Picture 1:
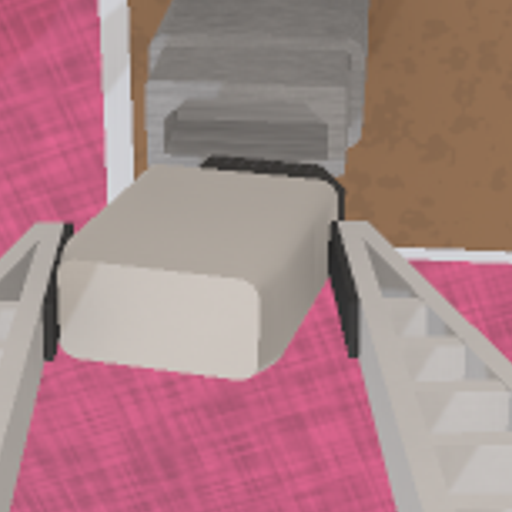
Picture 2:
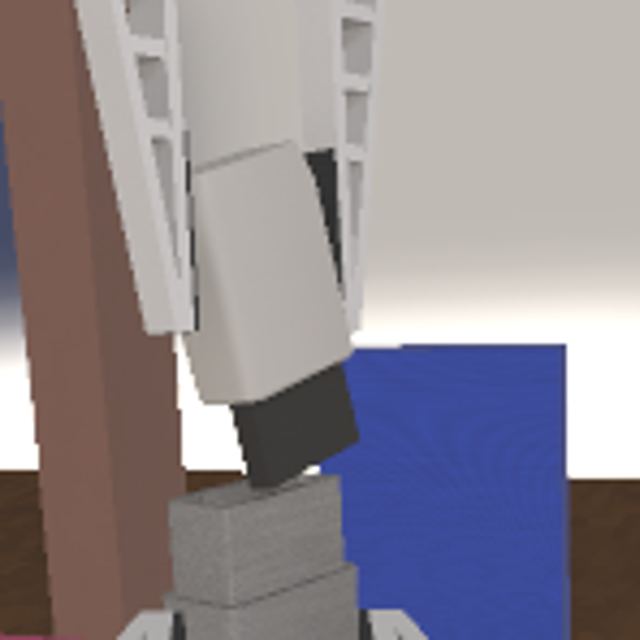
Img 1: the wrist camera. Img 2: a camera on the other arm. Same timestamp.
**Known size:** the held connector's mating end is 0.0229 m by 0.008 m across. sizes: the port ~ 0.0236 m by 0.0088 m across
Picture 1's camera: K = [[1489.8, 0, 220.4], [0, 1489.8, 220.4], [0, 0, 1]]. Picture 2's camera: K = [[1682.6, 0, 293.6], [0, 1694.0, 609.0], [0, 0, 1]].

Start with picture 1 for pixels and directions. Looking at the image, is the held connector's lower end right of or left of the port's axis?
Right

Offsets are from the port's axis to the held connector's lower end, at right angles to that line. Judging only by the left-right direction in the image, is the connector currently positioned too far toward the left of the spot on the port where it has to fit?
No

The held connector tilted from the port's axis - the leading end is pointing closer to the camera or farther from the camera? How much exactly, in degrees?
Farther, 3°

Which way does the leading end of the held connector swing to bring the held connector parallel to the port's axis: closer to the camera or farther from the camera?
Closer

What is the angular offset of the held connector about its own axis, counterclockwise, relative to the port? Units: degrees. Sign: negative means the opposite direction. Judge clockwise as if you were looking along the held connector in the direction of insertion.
0

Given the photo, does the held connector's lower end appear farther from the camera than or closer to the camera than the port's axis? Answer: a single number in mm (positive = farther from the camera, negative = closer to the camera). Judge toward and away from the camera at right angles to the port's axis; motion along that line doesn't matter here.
6.2

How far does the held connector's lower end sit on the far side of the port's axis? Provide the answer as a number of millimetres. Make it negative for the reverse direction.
6.2

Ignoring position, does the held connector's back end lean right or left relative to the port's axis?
Left

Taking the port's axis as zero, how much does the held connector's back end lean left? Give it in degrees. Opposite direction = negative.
10
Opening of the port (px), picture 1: (245, 128)
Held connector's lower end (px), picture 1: (266, 186)
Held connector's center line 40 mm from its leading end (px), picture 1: (182, 288)
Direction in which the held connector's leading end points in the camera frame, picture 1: [0.28, -0.32, 0.91]
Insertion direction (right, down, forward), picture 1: [0.11, -0.42, 0.90]
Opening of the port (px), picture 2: (255, 488)
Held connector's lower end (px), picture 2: (299, 465)
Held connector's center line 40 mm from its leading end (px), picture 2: (239, 223)
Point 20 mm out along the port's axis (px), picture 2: (247, 367)
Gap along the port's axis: 3.9 mm
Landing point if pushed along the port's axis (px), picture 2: (300, 488)
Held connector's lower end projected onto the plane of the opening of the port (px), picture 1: (268, 175)
